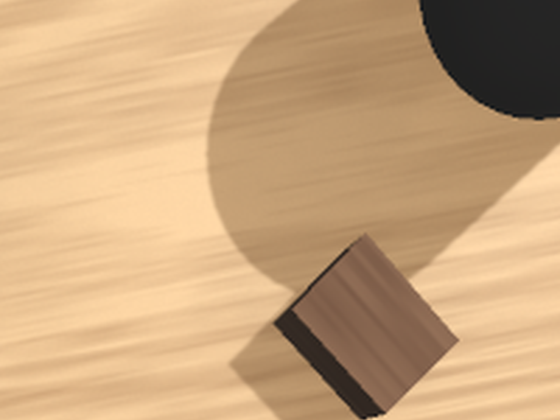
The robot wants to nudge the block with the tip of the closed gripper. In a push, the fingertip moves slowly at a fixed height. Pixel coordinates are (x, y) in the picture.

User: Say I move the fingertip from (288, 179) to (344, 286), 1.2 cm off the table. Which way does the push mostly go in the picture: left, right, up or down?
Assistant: down

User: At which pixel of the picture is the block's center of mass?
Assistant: (363, 331)

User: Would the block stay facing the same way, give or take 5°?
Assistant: Yes
